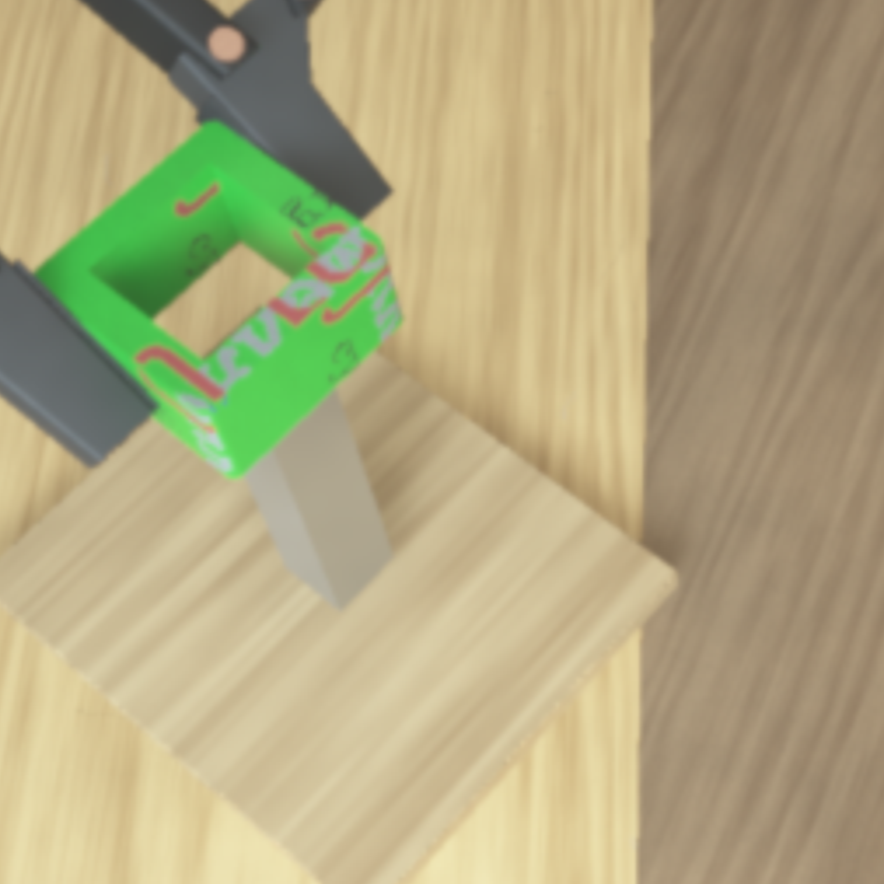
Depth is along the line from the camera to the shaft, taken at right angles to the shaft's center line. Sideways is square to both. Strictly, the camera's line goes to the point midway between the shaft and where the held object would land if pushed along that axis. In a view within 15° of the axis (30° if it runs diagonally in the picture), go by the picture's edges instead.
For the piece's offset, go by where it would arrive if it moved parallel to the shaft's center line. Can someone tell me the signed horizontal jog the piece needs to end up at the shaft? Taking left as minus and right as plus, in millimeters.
+1.4 mm

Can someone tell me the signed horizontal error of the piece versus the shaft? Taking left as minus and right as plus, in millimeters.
-1.4 mm

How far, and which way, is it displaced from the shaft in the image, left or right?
1.4 mm left

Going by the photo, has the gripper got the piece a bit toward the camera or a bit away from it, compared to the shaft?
A bit away from the camera, 3.7 mm.
